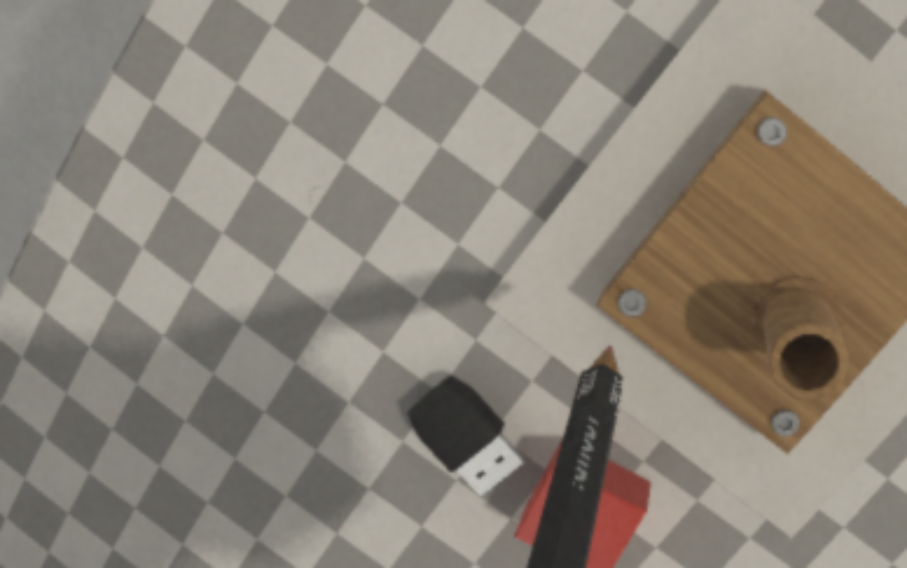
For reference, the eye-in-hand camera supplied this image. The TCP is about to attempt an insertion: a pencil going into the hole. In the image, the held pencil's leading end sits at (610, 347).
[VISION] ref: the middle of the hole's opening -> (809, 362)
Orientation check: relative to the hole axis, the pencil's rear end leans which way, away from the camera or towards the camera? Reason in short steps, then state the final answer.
Leading end at (610, 347)
50 mm back along its center line: (574, 495)
If it were straight, that would be at (578, 448)
The difference has a component of 49.2 px away from the camera
At about 6.47 px/mm, that's 49.2 / 6.47 = 7.6 mm
Its rear end leans asin(7.6 / 50) = 9° that way, so its leading end points towards the camera
Final answer: away

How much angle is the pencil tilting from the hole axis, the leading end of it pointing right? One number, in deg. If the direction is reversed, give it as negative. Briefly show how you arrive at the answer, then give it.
Leading end at (610, 347)
50 mm back along its center line: (574, 495)
If it were straight, that would be at (578, 448)
The difference has a component of 5.7 px left
At about 6.98 px/mm, that's 5.7 / 6.98 = 0.8 mm
Its rear end leans asin(0.8 / 50) = 1° that way, so its leading end points right
Final answer: +1

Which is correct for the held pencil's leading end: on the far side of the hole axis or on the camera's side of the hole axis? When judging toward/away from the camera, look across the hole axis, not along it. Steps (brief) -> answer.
Leading end at (610, 347), hole at (809, 362)
Gap along the axis ≈ 0.2 mm
Pushed straight in, it lands at (610, 346)
Its miss has a component of 12.9 px towards the camera
Scale that way ≈ 5.26 px/mm
Offset = 12.9 / 5.26 = 2.5 mm
Final answer: camera's side

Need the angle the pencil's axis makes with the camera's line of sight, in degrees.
26

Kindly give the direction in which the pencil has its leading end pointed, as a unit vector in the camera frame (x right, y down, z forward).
[0.13, -0.44, 0.89]
